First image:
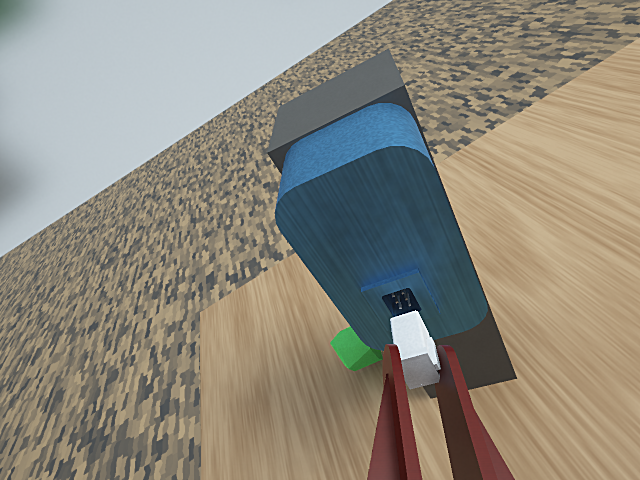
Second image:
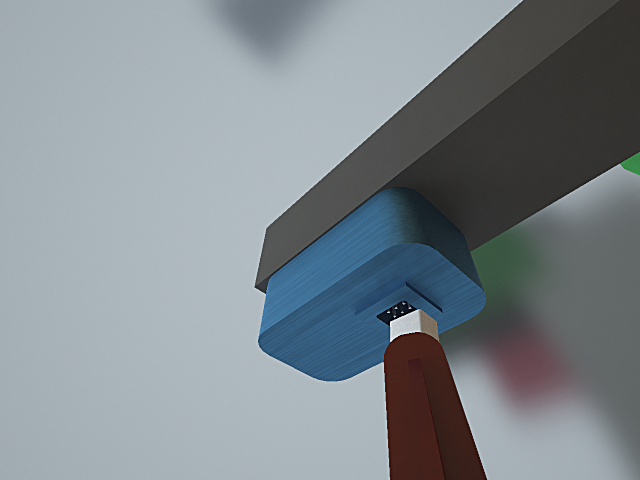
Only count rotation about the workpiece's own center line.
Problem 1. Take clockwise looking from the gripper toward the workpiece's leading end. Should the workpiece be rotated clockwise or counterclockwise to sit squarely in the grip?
Clockwise
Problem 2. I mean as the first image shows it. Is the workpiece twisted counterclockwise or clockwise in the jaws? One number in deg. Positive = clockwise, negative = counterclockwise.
-28
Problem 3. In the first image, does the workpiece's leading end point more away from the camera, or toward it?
Away
